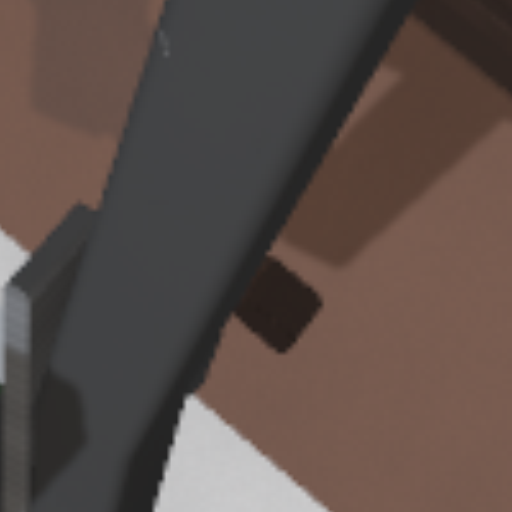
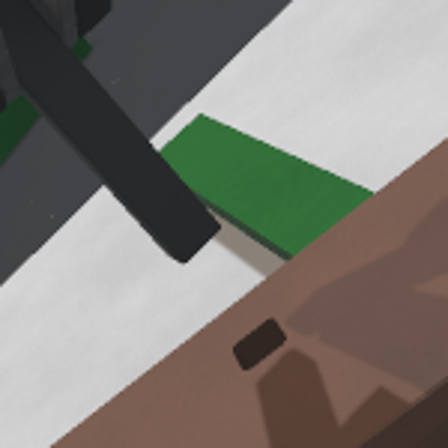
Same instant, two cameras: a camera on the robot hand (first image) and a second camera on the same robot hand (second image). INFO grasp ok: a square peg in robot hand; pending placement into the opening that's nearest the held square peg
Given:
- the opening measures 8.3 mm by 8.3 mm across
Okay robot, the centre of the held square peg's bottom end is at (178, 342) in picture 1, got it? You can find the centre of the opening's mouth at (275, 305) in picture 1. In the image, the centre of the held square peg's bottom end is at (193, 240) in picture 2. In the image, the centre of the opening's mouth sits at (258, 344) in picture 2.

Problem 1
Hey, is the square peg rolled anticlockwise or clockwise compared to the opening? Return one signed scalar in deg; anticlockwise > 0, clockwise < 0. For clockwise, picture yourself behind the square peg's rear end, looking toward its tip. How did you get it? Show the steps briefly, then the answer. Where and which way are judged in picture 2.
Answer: Across its tip, its midline runs from (174, 259) to (212, 221)
Matched to the opening, that would run from (172, 257) to (214, 222)
So it's rolled about 14° anticlockwise
Answer: 14
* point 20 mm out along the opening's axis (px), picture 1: (201, 356)
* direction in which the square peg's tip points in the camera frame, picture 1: [0.48, -0.42, 0.77]
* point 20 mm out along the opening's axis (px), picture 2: (180, 254)
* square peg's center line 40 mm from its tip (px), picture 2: (9, 30)
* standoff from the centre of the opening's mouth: 20.3 mm
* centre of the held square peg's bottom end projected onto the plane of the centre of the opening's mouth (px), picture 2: (271, 332)
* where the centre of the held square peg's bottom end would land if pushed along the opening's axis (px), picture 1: (254, 292)
